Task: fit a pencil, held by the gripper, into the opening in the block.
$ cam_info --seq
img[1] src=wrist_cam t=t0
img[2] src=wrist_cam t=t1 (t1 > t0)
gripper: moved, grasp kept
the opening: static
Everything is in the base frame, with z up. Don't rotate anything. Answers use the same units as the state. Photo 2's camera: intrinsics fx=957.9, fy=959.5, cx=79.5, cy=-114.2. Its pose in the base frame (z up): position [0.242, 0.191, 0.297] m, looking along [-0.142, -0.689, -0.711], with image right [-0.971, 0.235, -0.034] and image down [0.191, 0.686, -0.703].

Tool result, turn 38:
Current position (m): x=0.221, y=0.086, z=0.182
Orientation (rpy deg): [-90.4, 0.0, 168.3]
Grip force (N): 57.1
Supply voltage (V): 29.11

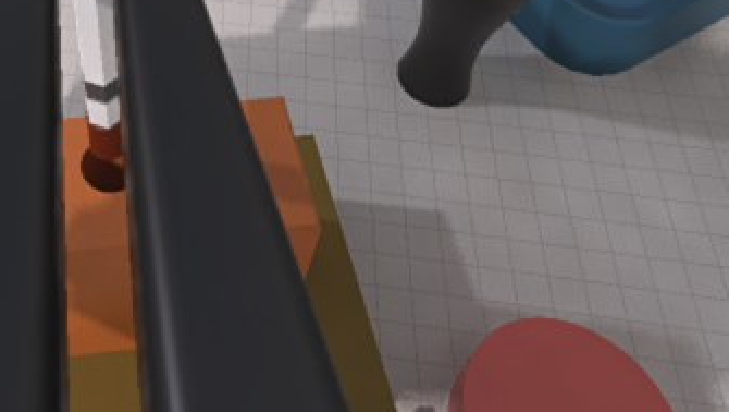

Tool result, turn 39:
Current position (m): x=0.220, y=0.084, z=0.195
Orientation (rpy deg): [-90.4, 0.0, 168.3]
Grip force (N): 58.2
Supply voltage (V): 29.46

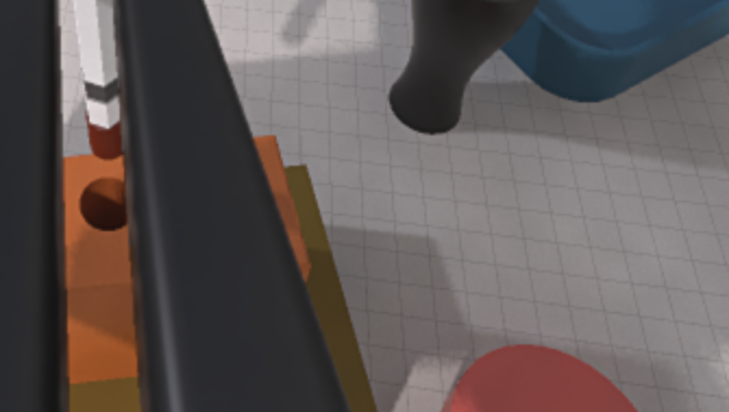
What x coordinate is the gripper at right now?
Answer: 0.220 m
